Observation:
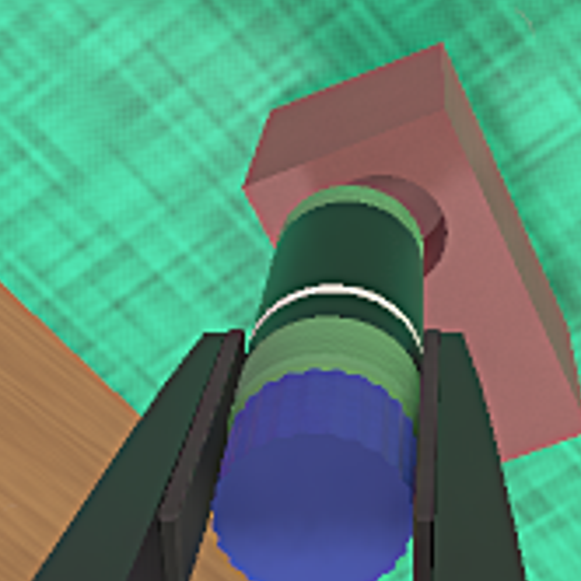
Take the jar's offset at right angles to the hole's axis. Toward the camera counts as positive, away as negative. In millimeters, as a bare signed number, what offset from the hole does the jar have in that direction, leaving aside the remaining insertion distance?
11.4

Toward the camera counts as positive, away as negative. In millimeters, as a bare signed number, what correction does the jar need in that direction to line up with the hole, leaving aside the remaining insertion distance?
-11.4

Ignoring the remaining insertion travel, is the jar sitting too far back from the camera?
No.

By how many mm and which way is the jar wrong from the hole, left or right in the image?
5.3 mm left

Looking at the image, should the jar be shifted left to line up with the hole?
No

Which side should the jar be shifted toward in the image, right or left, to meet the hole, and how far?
Right, 5.3 mm
